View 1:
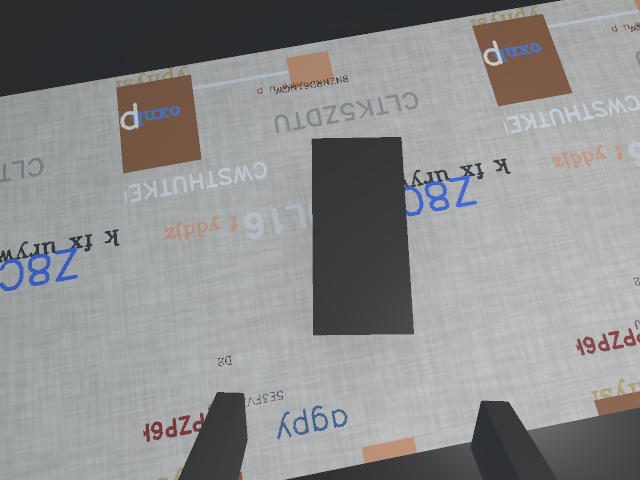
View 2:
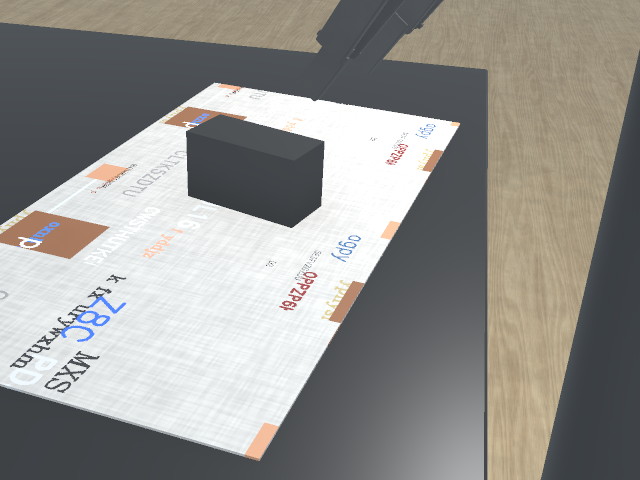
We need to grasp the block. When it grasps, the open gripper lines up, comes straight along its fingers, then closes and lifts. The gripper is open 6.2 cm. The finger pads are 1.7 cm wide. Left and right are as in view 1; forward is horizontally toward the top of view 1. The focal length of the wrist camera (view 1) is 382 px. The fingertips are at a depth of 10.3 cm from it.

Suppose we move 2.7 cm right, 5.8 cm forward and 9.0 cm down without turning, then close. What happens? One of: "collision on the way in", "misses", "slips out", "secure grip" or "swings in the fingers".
collision on the way in
